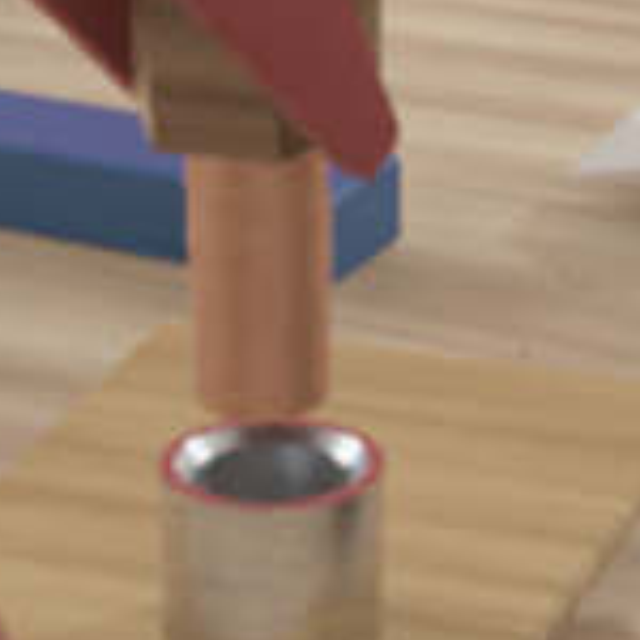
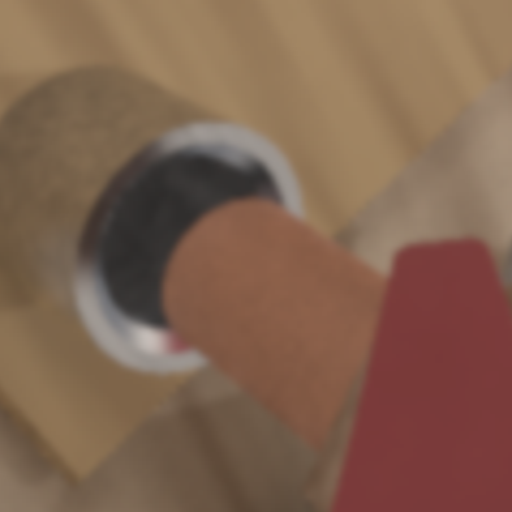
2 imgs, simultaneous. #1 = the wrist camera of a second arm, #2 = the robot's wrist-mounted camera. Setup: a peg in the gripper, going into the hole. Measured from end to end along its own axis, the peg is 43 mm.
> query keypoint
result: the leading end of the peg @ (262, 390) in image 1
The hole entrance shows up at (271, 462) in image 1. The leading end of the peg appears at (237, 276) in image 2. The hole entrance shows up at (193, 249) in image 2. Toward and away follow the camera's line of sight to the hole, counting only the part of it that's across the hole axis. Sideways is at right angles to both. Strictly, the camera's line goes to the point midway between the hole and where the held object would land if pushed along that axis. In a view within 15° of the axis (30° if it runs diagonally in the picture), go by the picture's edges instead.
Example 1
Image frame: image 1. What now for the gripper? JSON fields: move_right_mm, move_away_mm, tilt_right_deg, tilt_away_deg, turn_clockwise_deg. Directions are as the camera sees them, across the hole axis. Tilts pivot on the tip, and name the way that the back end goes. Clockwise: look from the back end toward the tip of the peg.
{"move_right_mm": 0.7, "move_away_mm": 0.0, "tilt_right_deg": 1, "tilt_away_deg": 3, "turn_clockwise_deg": 0}
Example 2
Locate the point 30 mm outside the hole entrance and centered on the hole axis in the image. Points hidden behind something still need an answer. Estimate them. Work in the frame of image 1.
(270, 119)
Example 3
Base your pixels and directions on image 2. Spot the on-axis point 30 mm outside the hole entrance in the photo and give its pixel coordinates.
(461, 413)
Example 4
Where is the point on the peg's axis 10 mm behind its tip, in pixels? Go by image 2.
(316, 335)
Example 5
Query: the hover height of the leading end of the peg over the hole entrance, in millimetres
6.5 mm
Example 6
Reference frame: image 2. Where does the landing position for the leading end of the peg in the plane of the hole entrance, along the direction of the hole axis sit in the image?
(186, 245)
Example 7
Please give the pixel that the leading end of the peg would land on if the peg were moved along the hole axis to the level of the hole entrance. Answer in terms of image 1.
(262, 462)
